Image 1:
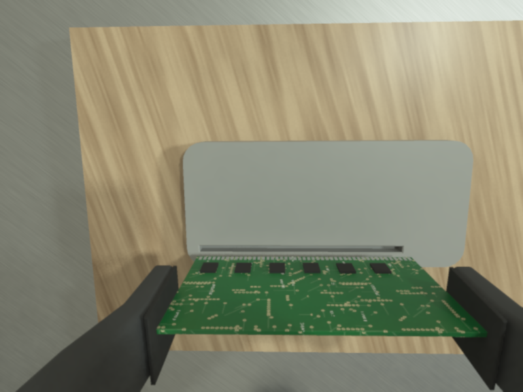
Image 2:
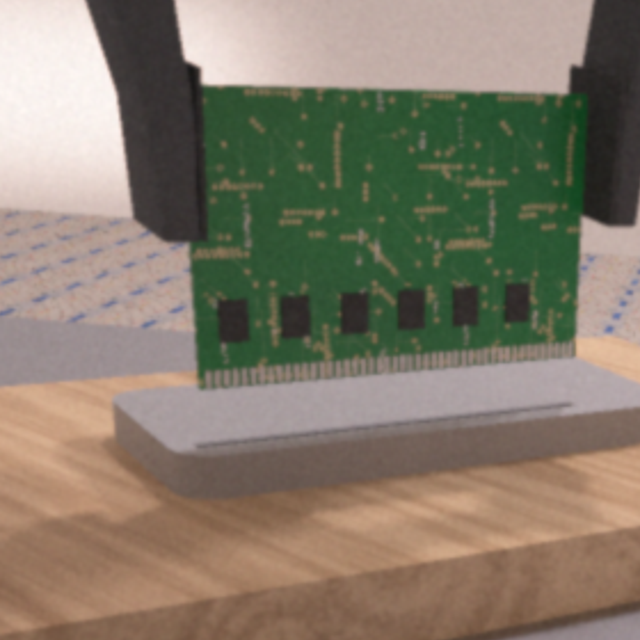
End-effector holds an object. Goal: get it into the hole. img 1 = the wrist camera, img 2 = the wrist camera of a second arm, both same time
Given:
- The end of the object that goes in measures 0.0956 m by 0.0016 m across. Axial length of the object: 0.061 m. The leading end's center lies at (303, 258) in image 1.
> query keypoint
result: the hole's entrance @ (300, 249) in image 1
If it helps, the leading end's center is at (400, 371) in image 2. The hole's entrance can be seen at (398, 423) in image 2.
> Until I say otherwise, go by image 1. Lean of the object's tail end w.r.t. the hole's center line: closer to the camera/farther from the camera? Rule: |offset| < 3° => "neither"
neither

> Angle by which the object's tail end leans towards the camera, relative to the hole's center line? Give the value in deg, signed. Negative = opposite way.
0

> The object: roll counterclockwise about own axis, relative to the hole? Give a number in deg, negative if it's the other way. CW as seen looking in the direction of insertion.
0

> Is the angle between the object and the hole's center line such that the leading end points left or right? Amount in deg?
0°

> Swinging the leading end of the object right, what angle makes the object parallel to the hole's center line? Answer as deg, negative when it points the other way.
0

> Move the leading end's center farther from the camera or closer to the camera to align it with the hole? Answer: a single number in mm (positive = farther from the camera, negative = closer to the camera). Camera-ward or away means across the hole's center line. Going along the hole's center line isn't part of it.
-0.2

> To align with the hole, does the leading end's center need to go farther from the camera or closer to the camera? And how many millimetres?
closer, 0.2 mm
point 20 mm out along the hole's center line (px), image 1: (303, 264)
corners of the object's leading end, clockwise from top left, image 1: (202, 256), (405, 257), (405, 260), (202, 259)
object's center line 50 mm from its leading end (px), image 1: (315, 313)
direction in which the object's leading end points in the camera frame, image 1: [0.03, -0.19, 0.98]
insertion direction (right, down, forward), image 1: [0.03, -0.19, 0.98]
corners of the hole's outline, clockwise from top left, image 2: (199, 443), (565, 402), (571, 405), (204, 446)
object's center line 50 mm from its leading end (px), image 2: (399, 145)
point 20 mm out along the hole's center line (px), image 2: (398, 338)
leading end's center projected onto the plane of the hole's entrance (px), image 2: (400, 422)
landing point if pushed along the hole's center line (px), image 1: (301, 249)
